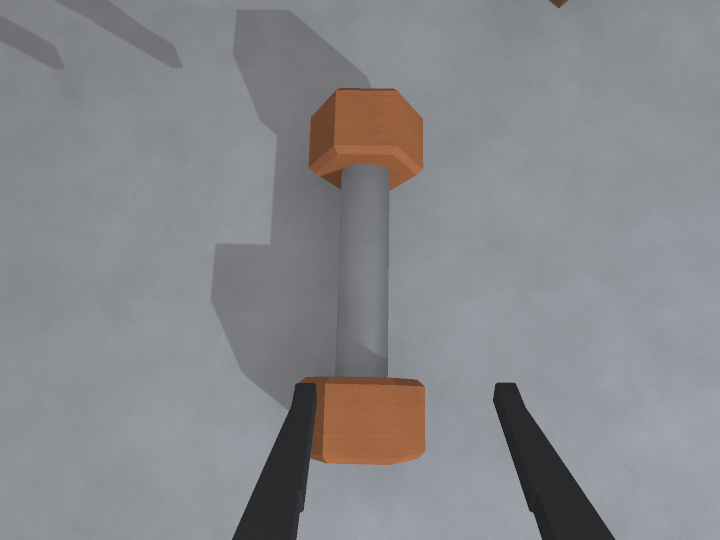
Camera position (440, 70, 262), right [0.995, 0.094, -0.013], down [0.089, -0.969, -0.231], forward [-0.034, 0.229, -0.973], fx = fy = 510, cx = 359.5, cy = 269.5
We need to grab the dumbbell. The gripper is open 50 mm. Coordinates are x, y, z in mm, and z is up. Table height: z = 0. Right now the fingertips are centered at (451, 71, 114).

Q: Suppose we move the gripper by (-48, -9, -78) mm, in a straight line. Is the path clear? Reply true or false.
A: false

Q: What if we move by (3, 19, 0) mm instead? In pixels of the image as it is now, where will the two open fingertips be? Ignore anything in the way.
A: (334, 327) and (505, 326)

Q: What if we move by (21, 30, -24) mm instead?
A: (395, 307) and (543, 306)

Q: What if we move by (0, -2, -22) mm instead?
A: (322, 398) and (477, 397)

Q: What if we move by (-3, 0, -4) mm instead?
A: (306, 391) and (478, 390)
